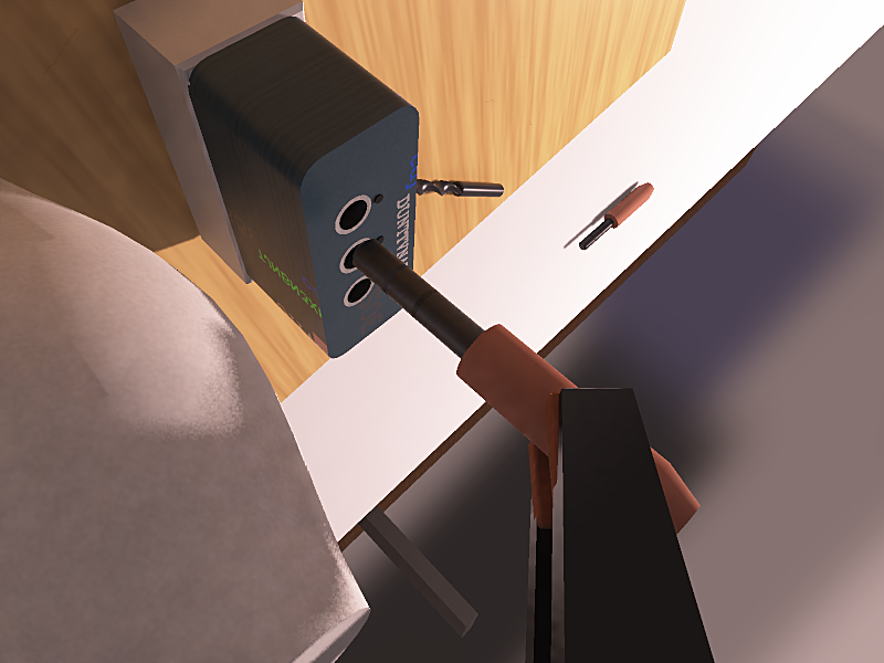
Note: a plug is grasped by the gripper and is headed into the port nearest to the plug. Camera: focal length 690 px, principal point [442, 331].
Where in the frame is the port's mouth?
[353, 214]

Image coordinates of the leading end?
[362, 250]

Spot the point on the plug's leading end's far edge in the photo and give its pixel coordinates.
[366, 254]

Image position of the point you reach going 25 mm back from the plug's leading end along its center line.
[458, 332]

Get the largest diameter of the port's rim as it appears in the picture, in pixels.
36

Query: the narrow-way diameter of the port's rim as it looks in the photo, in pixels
19

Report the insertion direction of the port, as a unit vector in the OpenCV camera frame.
[-0.70, -0.64, 0.32]

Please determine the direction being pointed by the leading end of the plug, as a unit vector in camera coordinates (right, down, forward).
[-0.71, -0.61, 0.36]

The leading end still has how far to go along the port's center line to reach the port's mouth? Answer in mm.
6.3 mm

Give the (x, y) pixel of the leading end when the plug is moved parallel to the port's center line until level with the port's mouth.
[340, 230]

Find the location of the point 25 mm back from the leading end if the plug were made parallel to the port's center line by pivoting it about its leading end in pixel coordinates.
[458, 336]

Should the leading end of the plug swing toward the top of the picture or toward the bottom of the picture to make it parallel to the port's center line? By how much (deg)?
1° up

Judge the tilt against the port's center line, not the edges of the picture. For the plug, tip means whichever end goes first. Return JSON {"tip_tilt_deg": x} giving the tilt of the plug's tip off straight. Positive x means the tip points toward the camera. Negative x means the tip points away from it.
{"tip_tilt_deg": -2}
